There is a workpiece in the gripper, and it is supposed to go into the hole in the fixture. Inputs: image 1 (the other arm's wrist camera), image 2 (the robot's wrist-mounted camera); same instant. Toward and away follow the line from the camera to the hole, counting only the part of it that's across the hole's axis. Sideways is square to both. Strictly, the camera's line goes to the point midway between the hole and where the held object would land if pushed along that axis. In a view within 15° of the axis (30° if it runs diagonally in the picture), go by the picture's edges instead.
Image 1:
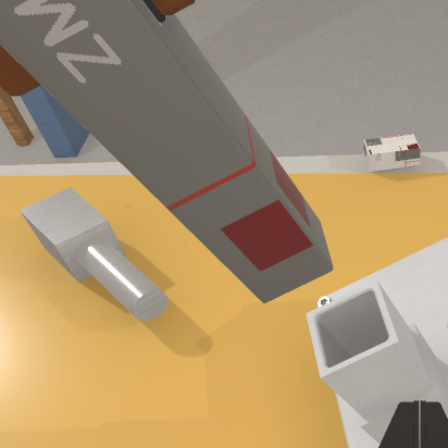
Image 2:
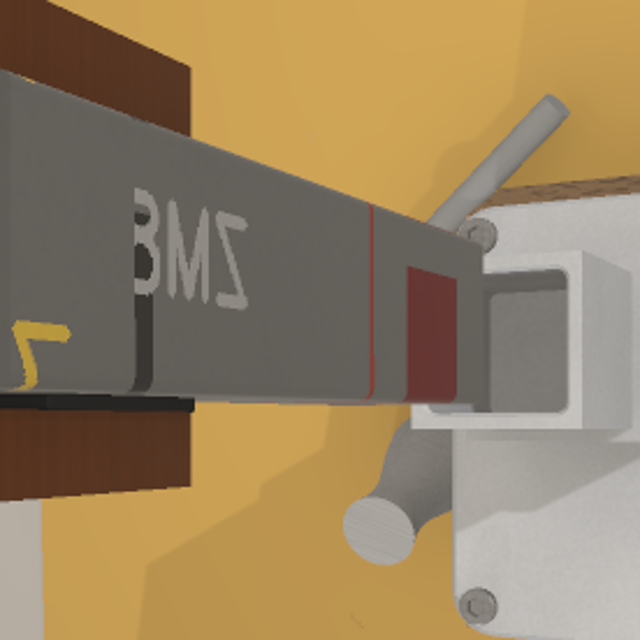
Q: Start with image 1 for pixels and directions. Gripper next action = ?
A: It's lined up and straight, so guide it straight in.
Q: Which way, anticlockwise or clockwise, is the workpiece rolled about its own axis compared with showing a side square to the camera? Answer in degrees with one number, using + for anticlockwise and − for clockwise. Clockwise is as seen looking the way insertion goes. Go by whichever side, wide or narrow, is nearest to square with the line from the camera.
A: -18.7
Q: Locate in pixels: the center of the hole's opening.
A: (349, 326)
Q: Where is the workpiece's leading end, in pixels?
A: (292, 259)
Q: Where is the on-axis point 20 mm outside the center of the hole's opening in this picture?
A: (317, 288)
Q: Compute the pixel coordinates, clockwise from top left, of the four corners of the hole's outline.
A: (313, 315), (372, 287), (389, 338), (325, 368)
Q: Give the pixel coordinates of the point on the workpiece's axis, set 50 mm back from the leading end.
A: (143, 82)
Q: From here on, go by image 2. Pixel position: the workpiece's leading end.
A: (405, 325)
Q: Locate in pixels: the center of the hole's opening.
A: (493, 342)
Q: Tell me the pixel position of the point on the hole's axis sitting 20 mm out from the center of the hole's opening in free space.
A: (444, 334)
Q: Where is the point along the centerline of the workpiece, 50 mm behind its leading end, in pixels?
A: (190, 289)
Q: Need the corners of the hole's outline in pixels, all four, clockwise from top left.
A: (426, 276), (565, 267), (565, 412), (426, 413)
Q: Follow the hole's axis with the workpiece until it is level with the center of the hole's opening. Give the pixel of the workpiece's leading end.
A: (491, 340)
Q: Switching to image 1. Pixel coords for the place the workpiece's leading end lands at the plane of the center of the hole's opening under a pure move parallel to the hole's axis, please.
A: (349, 327)
